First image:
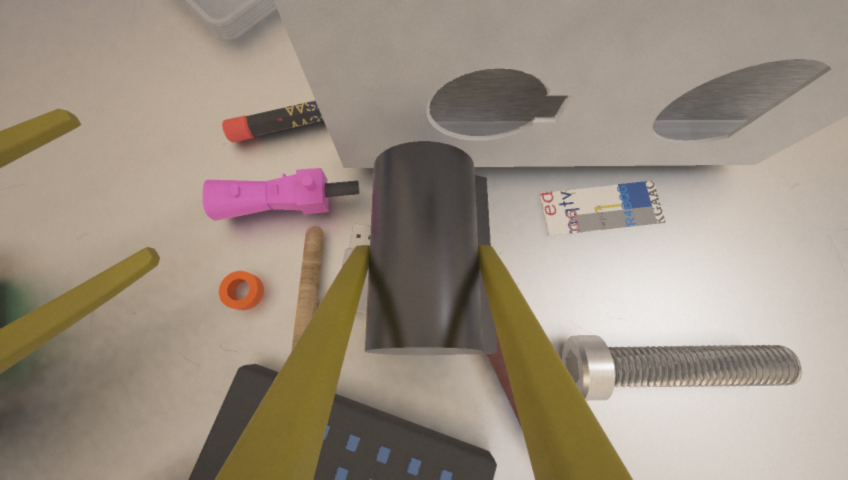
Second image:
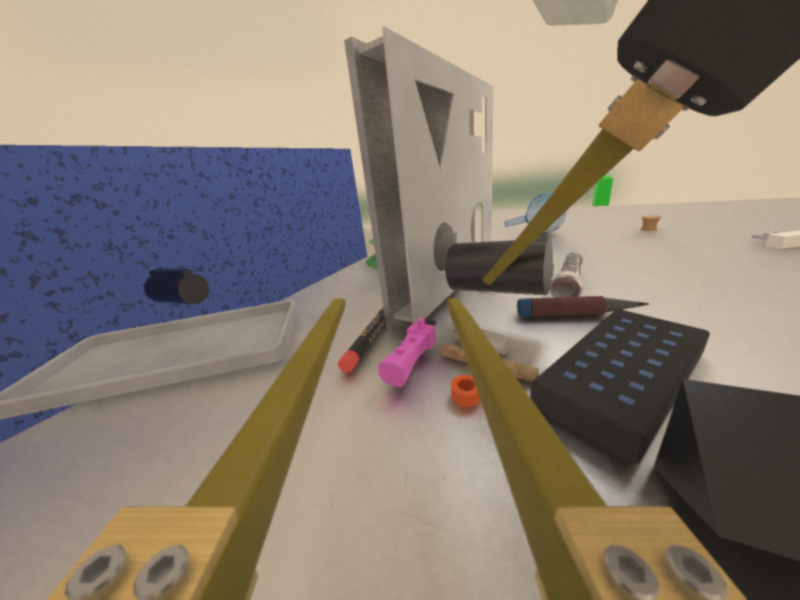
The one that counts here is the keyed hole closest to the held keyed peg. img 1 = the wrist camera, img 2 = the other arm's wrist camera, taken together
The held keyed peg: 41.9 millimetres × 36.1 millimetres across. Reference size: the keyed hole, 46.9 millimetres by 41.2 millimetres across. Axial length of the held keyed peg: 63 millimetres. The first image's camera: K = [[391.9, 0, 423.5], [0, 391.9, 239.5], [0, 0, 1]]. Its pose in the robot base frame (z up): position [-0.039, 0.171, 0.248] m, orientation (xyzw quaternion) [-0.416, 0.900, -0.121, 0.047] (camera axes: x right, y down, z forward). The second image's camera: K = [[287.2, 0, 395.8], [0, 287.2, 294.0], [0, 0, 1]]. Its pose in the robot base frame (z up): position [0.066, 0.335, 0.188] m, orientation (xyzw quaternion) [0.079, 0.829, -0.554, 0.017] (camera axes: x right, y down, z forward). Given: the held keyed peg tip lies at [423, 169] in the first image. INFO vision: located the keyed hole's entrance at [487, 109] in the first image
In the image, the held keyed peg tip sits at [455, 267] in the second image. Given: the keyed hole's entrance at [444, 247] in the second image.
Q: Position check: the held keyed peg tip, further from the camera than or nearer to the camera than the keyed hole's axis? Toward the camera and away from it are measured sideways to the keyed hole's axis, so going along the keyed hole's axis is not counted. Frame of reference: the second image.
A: nearer
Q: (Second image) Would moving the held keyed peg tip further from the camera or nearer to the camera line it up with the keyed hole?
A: further
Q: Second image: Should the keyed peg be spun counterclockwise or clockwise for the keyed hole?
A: Counterclockwise
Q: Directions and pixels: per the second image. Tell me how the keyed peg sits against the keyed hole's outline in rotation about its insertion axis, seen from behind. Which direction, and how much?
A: Clockwise, 24 degrees
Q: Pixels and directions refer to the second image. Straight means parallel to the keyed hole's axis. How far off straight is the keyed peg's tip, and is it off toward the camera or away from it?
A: 2°, away from the camera
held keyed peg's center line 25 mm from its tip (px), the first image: [423, 234]
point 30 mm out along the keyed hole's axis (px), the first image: [492, 189]
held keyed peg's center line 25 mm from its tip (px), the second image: [488, 267]
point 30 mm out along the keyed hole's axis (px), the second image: [479, 248]
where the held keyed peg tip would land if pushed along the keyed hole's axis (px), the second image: [433, 265]
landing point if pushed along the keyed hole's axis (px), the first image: [423, 123]
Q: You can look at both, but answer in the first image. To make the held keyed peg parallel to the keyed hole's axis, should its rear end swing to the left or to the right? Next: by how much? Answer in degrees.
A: 0°
